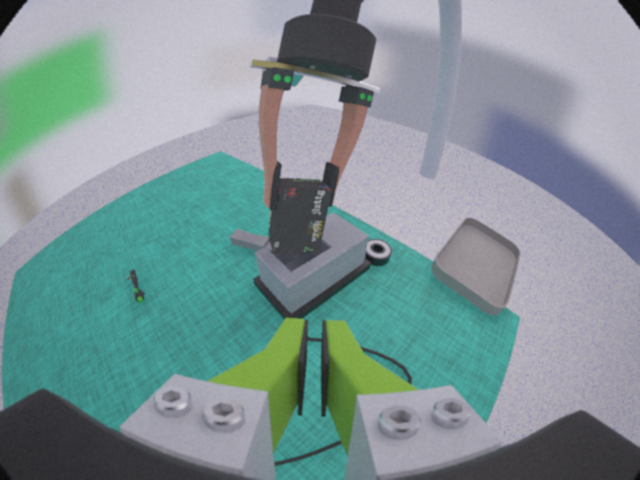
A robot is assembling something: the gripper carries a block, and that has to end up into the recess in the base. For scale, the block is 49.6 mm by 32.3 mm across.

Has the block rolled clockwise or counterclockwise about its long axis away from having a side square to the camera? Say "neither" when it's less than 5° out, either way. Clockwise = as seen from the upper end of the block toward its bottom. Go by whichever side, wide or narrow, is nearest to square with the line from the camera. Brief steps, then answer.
Across its bottom, its midline runs from (270, 245) to (314, 243)
Square to the camera, that would run from (270, 241) to (315, 247)
So it's rolled about 20° counterclockwise
Answer: counterclockwise

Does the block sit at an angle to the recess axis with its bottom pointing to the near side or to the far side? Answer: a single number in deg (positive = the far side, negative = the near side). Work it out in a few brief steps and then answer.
Bottom at (293, 244)
50 mm back along its center line: (299, 201)
If it were straight, that would be at (290, 205)
The difference has a component of 4.8 px to the far side
At about 0.55 px/mm, that's 4.8 / 0.55 = 8.7 mm
Its upper end leans asin(8.7 / 50) = 10° that way, so its bottom points to the near side
Answer: -10

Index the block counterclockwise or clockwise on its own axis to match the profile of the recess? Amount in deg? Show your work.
Across its bottom, its midline runs from (270, 245) to (314, 243)
Matched to the recess, that would run from (274, 250) to (310, 239)
So it's rolled about 22° clockwise
Answer: 22° counterclockwise

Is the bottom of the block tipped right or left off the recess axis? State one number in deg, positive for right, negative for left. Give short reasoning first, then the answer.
Bottom at (293, 244)
50 mm back along its center line: (299, 201)
If it were straight, that would be at (290, 205)
The difference has a component of 8.4 px right
At about 1.03 px/mm, that's 8.4 / 1.03 = 8.2 mm
Its upper end leans asin(8.2 / 50) = 9° that way, so its bottom points left
Answer: -9

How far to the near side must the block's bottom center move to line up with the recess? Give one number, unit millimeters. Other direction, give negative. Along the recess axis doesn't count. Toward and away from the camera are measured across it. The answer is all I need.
-0.6

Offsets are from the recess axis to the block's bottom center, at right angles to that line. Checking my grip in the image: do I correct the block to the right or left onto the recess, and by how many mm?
Right, 8.2 mm
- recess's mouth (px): (300, 248)
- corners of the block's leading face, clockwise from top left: (268, 237), (309, 235), (319, 251), (273, 254)
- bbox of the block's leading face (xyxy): [268, 235, 319, 254]
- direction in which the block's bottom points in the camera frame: [-0.18, 0.83, 0.53]
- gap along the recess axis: 7.9 mm
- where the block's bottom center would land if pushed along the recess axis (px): (293, 249)
